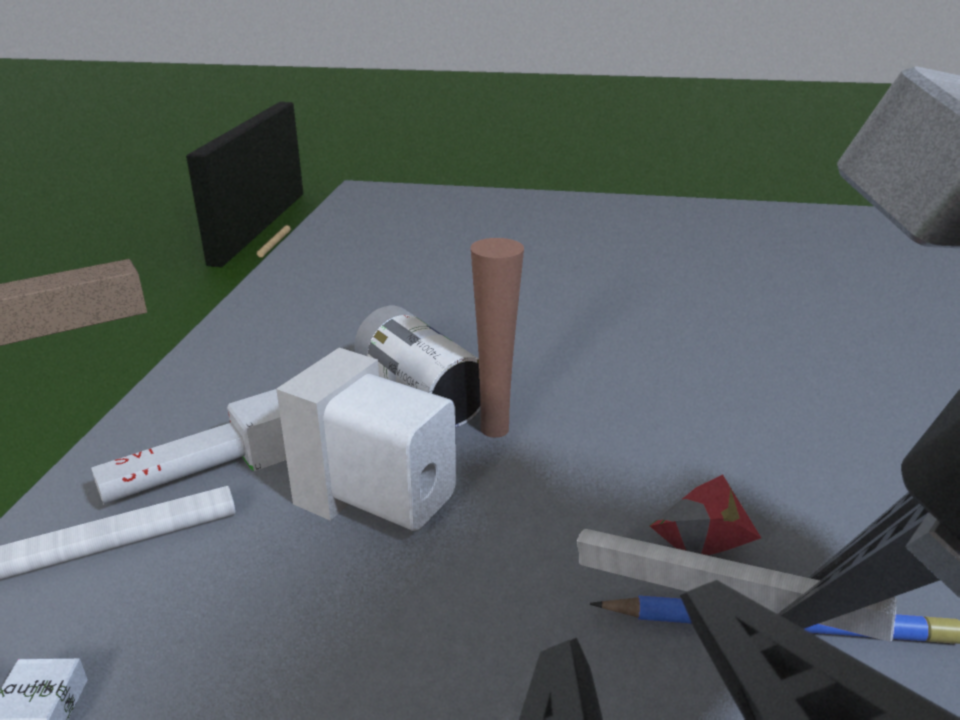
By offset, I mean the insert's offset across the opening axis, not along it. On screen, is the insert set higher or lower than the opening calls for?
lower
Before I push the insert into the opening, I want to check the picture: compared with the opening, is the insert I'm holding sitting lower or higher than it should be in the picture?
lower
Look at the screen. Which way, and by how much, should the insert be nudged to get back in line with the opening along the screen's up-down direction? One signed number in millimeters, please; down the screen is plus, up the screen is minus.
-1.5 mm
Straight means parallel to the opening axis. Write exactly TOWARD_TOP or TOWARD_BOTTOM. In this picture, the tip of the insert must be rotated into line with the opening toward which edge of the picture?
TOWARD_TOP
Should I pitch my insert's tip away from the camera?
No.
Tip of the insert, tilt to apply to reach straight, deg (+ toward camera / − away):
6.2°
